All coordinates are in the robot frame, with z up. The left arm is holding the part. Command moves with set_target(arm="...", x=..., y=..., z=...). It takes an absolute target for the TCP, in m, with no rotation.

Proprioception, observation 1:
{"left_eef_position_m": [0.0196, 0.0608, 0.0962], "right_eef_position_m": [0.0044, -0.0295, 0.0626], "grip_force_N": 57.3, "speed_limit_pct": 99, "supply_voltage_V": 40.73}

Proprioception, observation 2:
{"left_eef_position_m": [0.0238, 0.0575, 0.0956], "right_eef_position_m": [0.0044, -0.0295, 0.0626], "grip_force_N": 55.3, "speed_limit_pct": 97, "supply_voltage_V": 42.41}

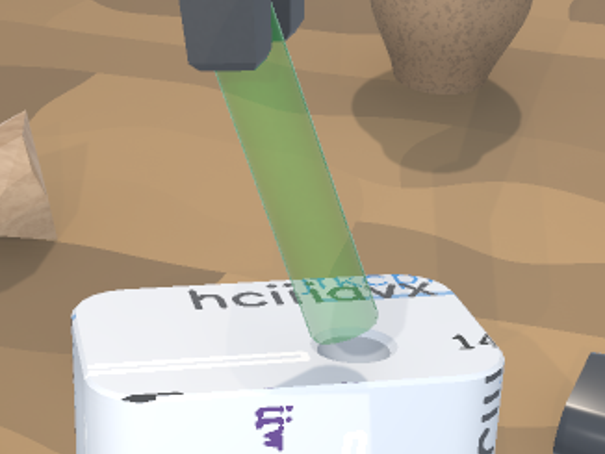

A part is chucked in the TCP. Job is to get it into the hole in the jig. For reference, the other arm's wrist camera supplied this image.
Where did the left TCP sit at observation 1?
[0.0196, 0.0608, 0.0962]

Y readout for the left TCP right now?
0.0575

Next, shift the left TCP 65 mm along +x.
set_target(arm="left", x=0.0888, y=0.0575, z=0.0956)
